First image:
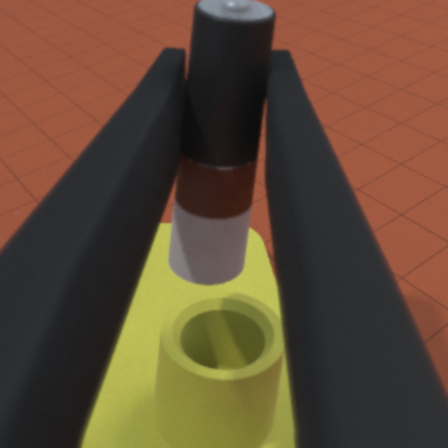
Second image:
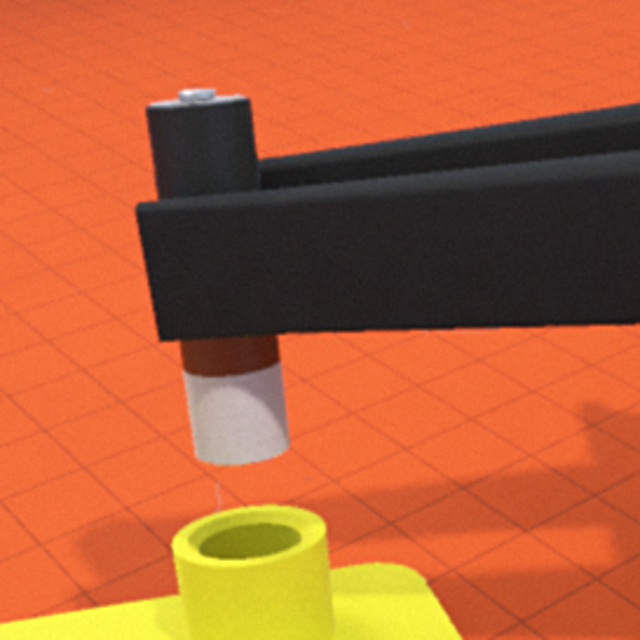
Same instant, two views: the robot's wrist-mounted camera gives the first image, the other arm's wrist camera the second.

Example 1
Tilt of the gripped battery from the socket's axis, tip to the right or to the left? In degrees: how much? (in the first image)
0°

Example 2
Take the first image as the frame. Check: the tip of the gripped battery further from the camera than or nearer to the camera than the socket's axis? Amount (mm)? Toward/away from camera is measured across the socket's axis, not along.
Nearer, 1.4 mm
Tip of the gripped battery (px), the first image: [206, 262]
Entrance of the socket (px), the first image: [223, 331]
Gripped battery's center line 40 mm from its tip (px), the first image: [229, 61]
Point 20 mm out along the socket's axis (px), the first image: [235, 240]
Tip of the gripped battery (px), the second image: [243, 450]
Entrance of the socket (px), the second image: [249, 534]
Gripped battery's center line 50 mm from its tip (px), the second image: [197, 100]
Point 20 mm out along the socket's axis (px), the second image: [233, 414]
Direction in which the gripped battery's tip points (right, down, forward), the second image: [0.07, 0.92, 0.39]
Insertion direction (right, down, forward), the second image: [0.07, 0.92, 0.39]
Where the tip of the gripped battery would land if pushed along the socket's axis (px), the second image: [255, 545]
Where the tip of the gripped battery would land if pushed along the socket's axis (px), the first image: [198, 334]
